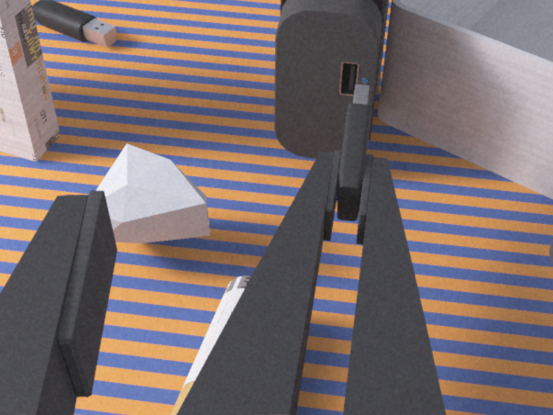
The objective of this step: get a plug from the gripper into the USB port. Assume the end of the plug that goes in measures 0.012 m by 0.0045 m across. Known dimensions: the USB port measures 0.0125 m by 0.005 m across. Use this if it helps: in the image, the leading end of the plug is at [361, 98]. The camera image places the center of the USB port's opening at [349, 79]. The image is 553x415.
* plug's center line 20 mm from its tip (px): [355, 141]
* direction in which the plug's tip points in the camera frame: [0.13, -0.77, 0.62]
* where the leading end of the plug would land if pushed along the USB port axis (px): [364, 77]
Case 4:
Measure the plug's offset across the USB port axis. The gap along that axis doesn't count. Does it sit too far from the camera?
No.
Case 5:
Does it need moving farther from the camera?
Yes.
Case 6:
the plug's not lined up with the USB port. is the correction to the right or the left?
to the left
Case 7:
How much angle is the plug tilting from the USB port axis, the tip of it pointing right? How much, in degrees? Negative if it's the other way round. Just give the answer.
-1
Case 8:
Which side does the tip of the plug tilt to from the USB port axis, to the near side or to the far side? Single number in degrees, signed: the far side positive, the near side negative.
-5
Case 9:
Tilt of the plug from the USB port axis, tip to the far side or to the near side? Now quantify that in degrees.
5 degrees to the near side
